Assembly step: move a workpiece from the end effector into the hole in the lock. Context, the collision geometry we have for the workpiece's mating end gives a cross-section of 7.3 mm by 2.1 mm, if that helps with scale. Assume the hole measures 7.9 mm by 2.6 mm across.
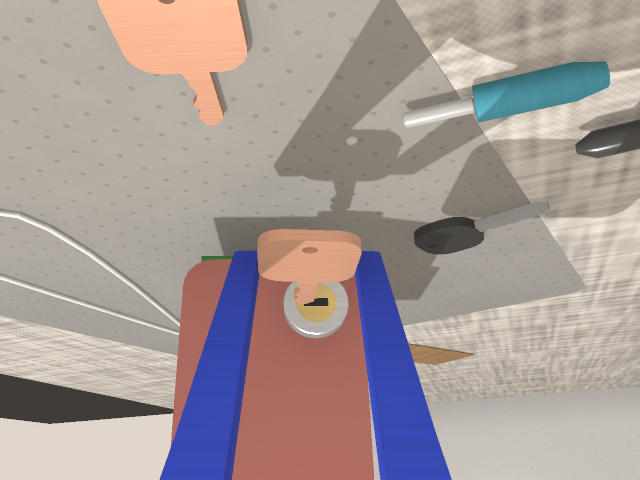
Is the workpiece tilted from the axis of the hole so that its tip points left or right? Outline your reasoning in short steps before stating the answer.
Tip at [302, 301]
30 mm back along its center line: [307, 263]
If it were straight, that would be at [304, 266]
The difference has a component of 2.9 px right
At about 3.63 px/mm, that's 2.9 / 3.63 = 0.8 mm
Its tail end leans asin(0.8 / 30) = 2° that way, so its tip points left
Final answer: left
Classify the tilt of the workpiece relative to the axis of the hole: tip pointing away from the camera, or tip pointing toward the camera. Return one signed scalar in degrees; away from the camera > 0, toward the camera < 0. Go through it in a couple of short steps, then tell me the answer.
If it were straight, the workpiece would be seen about 18° from end-on
It's seen about 20° from end-on
Its tail end leans 20 - 18 = 2° away from the camera, so its tip points toward the camera
Final answer: -2
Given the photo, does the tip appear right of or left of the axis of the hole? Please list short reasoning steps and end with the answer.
Tip at [302, 301], hole at [316, 302]
Gap along the axis ≈ 0.2 mm
Pushed straight in, it lands at [301, 301]
Its miss has a component of 14.2 px left
Scale that way ≈ 3.07 px/mm
Offset = 14.2 / 3.07 = 4.6 mm
Final answer: left
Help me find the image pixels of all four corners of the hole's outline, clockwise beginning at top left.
[304, 298], [328, 298], [328, 305], [304, 306]
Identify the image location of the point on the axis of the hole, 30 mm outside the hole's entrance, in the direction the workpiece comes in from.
[320, 268]
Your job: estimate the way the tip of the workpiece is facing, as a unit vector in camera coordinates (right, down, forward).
[-0.08, 0.44, 0.89]
